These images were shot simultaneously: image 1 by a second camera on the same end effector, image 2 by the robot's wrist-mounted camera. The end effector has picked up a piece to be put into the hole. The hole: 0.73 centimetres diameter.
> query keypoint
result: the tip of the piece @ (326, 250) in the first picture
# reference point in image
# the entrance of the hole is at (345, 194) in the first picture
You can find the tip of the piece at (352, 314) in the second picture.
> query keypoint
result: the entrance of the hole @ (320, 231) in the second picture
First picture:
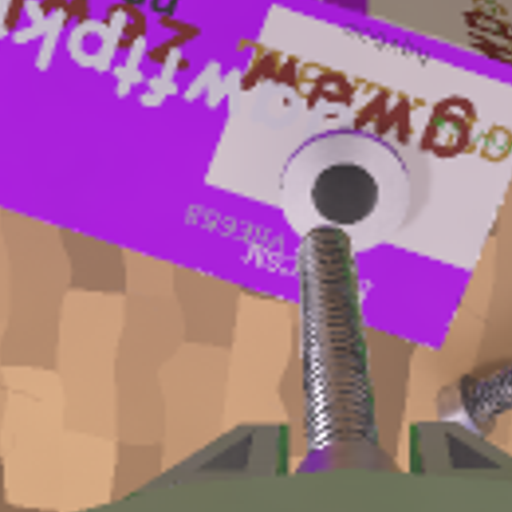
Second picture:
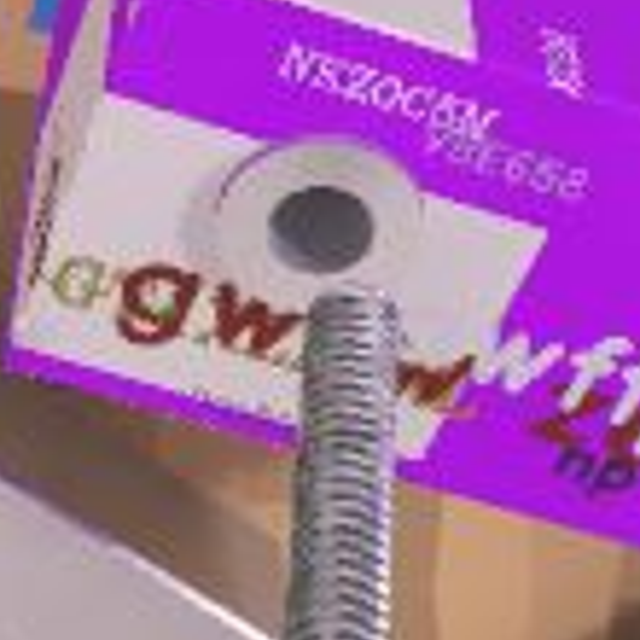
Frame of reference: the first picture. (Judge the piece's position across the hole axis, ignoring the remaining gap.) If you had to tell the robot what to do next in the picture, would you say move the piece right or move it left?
I'd say move it right.
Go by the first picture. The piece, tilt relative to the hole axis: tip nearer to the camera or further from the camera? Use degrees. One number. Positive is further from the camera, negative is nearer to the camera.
6
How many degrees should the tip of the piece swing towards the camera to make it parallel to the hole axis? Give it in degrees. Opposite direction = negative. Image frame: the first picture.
6
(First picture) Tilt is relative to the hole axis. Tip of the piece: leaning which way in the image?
Left
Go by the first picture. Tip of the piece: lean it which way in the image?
Right
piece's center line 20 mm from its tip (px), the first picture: (335, 363)
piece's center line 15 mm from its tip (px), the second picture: (343, 490)
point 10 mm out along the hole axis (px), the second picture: (322, 323)
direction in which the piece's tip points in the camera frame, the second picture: [0.09, -0.74, 0.67]
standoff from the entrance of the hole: 9.6 mm
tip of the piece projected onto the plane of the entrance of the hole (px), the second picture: (349, 225)
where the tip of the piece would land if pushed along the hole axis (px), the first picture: (327, 198)
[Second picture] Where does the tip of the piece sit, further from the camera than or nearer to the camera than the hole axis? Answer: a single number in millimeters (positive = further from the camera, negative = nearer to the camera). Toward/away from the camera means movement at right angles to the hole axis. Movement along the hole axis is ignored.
-0.4
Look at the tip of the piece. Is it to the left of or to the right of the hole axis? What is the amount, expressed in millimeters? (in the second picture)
right, 1.9 mm
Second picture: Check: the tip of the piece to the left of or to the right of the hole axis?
right
